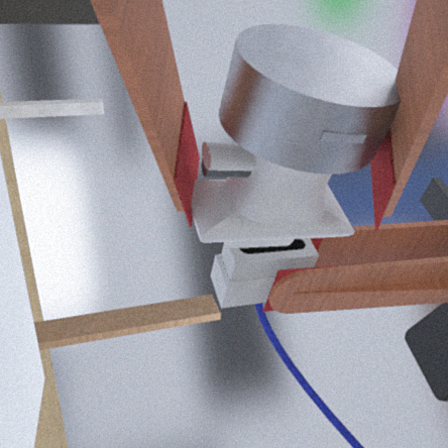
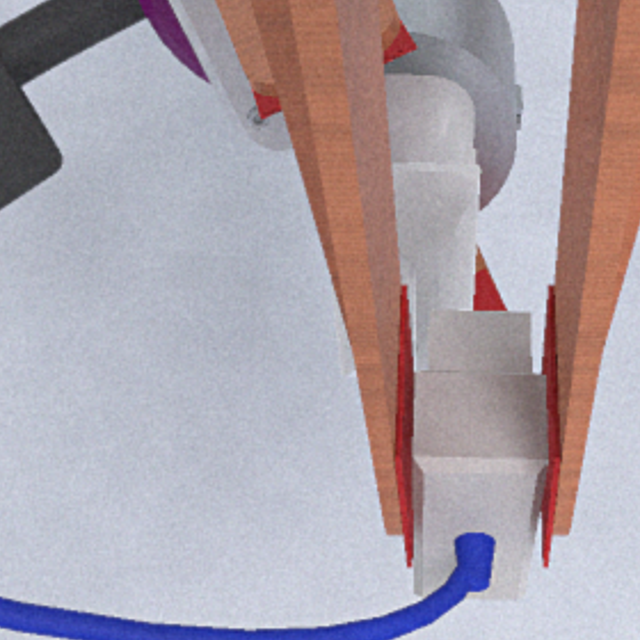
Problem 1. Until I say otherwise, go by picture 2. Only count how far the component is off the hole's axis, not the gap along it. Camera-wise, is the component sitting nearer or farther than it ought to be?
farther
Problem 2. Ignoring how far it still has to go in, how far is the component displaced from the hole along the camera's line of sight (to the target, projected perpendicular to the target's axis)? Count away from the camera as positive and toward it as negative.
+12.3 mm
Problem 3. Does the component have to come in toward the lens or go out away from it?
in
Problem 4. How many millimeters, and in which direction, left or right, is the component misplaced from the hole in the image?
10.5 mm, left
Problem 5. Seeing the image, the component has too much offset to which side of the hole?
The left
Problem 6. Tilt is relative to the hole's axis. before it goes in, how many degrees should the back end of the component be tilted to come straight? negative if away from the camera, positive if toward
-2.4°
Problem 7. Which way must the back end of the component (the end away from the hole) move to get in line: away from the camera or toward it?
Away from the camera
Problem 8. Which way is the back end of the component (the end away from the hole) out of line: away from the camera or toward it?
Toward it
